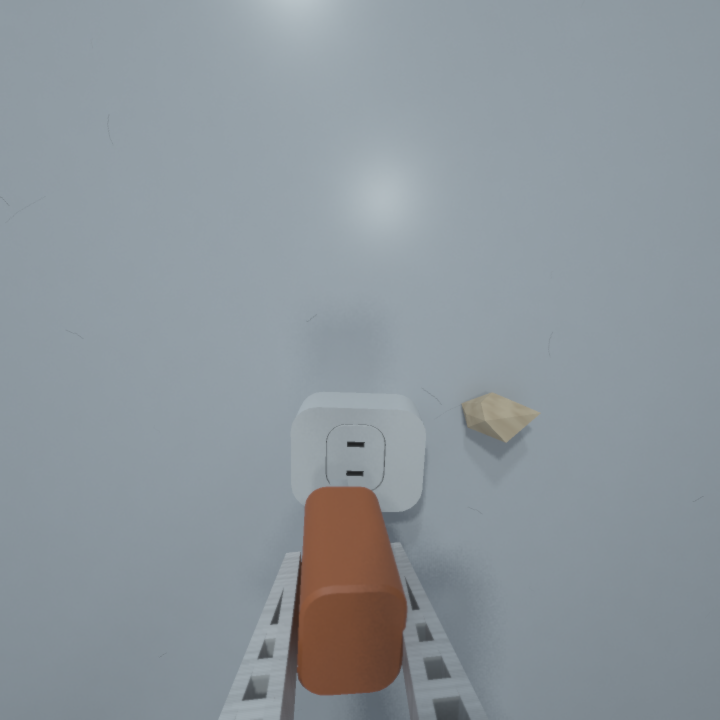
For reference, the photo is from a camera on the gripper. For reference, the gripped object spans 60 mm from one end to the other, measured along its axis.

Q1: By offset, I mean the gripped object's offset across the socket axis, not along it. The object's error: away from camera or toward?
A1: Away from the camera.
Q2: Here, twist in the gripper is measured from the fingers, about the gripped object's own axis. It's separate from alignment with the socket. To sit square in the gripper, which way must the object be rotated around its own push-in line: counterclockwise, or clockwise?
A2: It must be rotated counterclockwise, by 7 degrees.
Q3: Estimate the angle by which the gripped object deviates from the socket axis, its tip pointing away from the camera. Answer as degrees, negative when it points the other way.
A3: 1
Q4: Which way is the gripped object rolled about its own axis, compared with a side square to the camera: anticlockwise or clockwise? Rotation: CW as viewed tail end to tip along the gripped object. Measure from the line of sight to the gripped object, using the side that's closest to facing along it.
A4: clockwise
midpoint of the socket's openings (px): [355, 459]
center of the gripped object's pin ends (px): [337, 496]
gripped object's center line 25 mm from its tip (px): [342, 540]
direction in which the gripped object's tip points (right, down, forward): [-0.11, -0.20, 0.97]
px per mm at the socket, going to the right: 2.5
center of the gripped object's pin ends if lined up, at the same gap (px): [354, 475]
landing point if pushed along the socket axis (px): [340, 478]
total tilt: 7°
